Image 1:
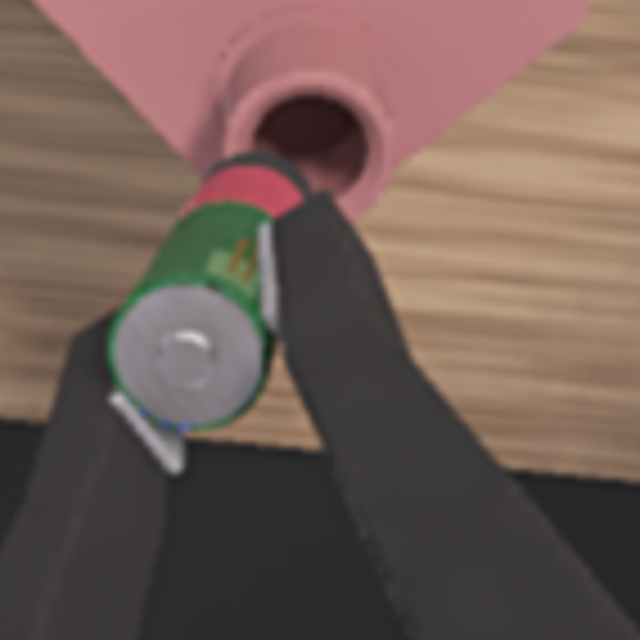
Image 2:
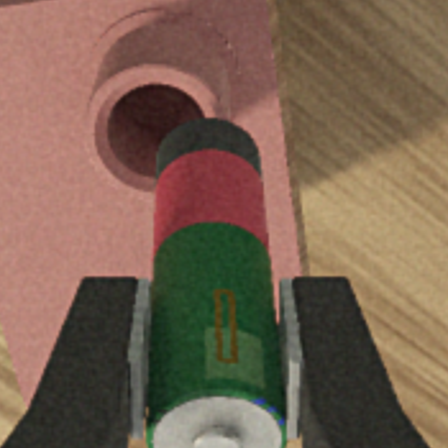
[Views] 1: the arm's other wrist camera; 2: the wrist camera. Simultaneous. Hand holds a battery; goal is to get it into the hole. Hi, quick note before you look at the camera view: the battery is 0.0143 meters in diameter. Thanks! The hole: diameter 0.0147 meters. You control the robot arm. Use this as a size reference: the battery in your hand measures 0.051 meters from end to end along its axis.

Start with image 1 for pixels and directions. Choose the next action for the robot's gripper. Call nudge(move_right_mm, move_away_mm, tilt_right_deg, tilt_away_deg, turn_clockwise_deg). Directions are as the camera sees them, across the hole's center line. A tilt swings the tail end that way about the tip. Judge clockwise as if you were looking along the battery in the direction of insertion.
nudge(6.6, -3.4, 6, 9, 0)
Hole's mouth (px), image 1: [309, 155]
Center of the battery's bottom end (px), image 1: [256, 209]
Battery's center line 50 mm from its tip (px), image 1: [188, 356]
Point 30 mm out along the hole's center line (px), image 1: [318, 260]
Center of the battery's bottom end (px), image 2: [208, 160]
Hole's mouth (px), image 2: [157, 136]
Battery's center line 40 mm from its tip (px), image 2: [215, 369]
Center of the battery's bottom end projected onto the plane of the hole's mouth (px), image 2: [208, 138]
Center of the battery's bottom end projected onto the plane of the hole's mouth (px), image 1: [256, 183]

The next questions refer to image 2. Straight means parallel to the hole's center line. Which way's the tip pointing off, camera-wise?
Toward the camera.
